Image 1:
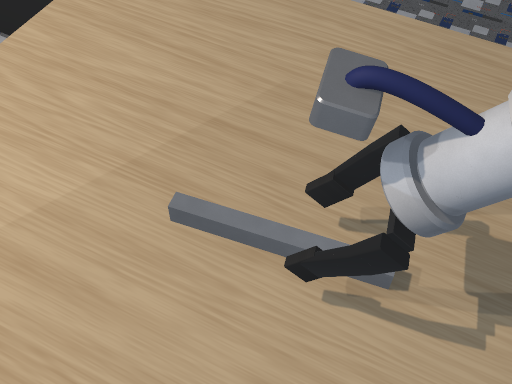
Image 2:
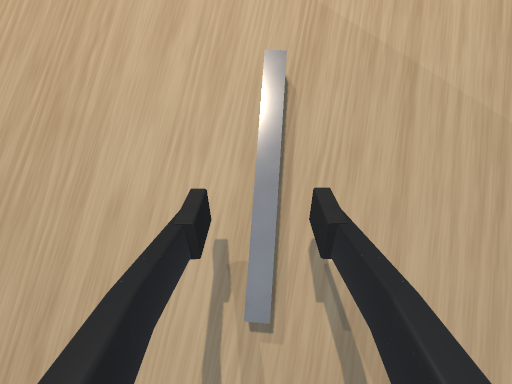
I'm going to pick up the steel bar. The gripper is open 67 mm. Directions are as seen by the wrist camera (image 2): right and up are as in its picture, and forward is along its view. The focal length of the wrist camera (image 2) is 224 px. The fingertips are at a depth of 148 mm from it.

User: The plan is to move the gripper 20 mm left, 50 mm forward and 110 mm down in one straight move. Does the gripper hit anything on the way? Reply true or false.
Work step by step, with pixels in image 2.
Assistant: Path of the gripper's tip: (259, 204) to (236, 326)
Height above the table: 43 mm to -20 mm
After 69 mm, a finger hits the table at (289, 291).
Answer: true

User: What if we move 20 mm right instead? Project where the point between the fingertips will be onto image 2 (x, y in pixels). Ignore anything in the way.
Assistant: (289, 204)

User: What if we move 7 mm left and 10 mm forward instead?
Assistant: (249, 204)

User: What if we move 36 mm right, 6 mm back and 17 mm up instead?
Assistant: (316, 178)
